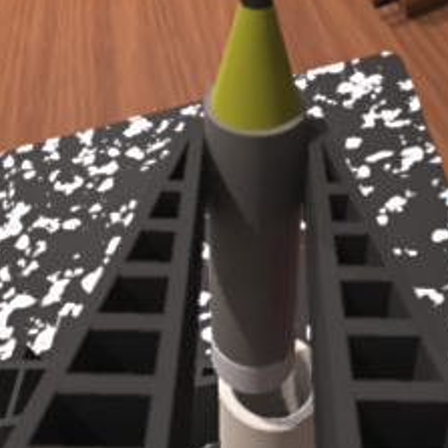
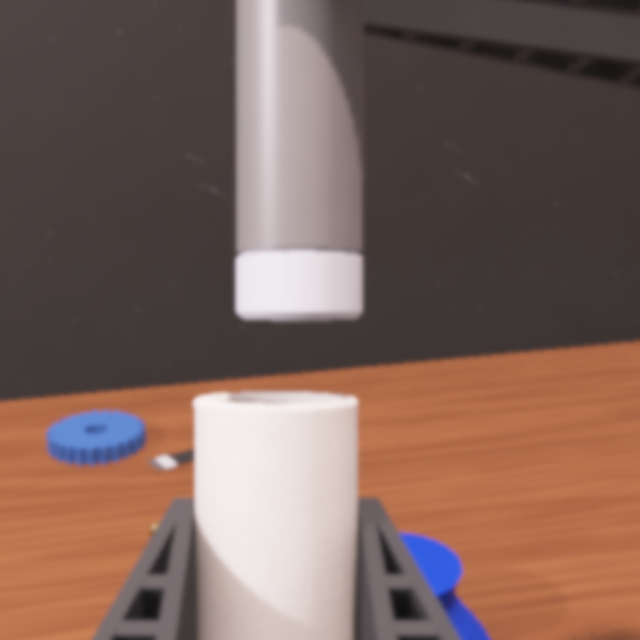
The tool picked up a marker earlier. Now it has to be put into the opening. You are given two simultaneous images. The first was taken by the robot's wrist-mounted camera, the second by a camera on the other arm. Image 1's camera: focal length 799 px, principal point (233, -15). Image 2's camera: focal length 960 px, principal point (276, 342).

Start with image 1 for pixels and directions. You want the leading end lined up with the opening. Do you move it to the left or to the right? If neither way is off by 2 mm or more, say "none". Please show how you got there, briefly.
Leading end at (253, 357), opening at (272, 378)
Gap along the axis ≈ 11.9 mm
Pushed straight in, it lands at (253, 391)
Its miss has a component of 18.7 px to the left
Scale that way ≈ 4.44 px/mm
Offset = 18.7 / 4.44 = 4.2 mm
So: Right
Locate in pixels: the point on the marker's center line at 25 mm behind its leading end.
(254, 277)
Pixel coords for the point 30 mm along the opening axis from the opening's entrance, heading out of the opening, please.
(274, 288)
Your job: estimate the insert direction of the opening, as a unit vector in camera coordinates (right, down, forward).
[0.01, 0.87, 0.49]
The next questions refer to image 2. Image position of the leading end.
(299, 319)
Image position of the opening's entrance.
(276, 398)
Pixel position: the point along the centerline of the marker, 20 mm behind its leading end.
(299, 179)
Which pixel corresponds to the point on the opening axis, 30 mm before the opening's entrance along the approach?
(276, 196)
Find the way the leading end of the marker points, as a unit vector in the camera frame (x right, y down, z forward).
[0.00, 1.00, 0.03]
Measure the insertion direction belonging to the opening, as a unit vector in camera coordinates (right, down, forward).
[0.00, 1.00, 0.03]
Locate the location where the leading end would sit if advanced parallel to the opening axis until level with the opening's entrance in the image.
(299, 401)
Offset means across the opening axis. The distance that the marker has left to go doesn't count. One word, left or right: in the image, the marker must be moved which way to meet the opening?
left
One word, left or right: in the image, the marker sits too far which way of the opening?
right
